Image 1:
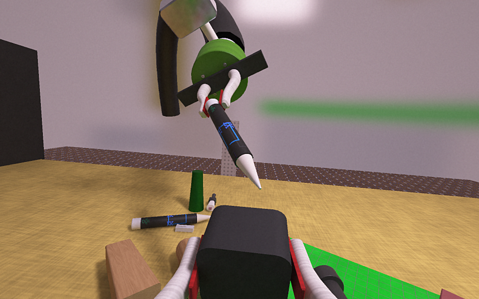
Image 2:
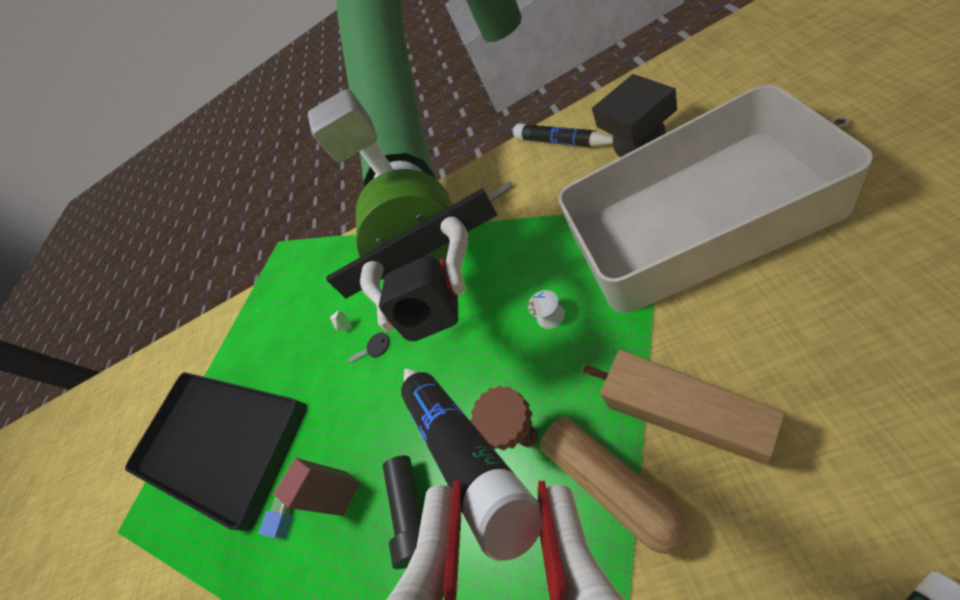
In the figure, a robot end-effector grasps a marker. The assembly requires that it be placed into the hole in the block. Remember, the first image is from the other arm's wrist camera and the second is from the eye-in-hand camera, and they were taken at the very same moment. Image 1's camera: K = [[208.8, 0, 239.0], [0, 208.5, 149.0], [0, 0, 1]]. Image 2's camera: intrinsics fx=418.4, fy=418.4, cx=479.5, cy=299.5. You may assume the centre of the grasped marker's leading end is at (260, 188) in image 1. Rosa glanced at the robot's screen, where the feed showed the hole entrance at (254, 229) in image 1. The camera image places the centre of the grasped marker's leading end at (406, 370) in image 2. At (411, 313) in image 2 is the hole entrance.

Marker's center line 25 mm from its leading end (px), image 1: (247, 165)
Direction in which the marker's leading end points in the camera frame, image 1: [0.36, 0.62, -0.69]
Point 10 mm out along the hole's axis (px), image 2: (410, 324)
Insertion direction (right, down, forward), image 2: [-0.06, -0.61, 0.79]
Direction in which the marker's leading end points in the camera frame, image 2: [-0.35, -0.13, 0.93]
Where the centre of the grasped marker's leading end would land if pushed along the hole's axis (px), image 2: (412, 317)
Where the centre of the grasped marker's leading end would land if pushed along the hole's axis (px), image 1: (257, 233)

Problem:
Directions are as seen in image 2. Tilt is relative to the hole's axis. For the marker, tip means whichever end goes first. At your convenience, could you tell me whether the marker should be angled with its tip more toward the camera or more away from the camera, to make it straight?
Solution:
Toward

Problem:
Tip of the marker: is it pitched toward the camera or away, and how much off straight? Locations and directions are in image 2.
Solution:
Away, 32°

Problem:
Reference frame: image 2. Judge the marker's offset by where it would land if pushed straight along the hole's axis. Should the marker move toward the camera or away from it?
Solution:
toward

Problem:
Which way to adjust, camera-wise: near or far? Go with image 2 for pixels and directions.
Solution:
Near.

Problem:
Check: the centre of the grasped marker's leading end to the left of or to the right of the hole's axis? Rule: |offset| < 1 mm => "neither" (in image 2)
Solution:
neither
